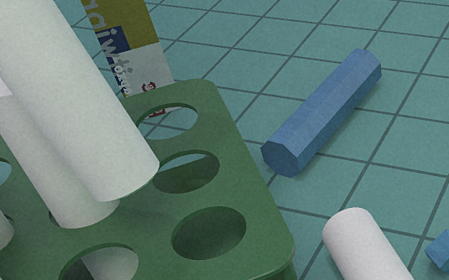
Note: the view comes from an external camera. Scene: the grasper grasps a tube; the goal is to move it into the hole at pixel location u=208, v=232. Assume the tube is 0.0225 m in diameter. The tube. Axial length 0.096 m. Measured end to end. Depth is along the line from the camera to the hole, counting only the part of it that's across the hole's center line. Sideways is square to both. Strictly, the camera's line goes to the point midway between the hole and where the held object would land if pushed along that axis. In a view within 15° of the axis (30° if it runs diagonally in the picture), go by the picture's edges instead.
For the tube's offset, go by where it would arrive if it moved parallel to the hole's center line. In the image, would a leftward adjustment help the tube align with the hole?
No
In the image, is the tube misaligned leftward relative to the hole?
Yes
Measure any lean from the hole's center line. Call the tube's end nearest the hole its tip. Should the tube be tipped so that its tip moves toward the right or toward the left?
Its tip should move toward the left.
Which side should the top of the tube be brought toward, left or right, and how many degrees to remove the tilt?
Right, 9°
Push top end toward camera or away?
toward
